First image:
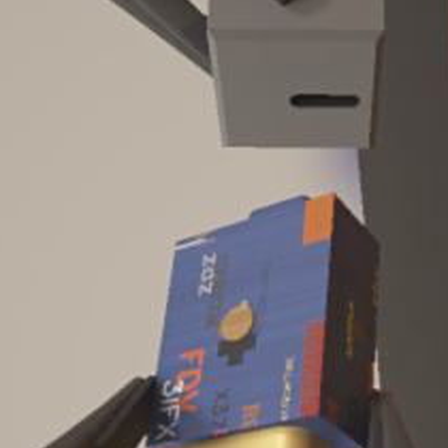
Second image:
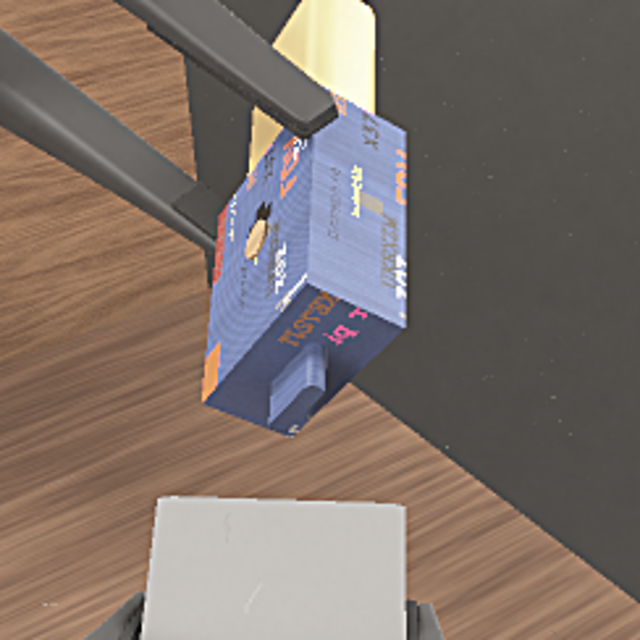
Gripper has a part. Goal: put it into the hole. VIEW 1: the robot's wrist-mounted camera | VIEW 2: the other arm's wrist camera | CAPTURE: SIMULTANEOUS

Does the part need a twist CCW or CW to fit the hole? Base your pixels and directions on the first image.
It needs a 31° twist CW.

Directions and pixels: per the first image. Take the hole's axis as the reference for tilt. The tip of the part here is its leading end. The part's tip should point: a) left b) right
a

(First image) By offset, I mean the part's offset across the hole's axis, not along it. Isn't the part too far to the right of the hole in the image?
No

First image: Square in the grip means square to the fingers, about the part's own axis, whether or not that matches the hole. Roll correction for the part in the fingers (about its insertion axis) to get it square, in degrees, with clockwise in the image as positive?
31°

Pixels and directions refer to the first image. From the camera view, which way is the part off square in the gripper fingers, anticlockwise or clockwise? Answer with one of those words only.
anticlockwise

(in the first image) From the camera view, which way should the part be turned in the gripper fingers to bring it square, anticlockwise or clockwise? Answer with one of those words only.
clockwise
